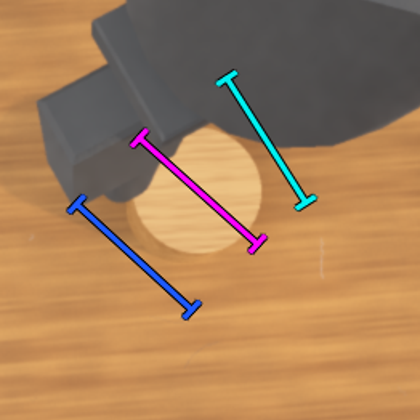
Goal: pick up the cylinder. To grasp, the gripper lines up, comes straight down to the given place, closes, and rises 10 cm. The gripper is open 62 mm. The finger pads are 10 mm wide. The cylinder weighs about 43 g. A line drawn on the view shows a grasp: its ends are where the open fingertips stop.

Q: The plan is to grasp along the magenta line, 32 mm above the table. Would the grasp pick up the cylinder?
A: Yes.
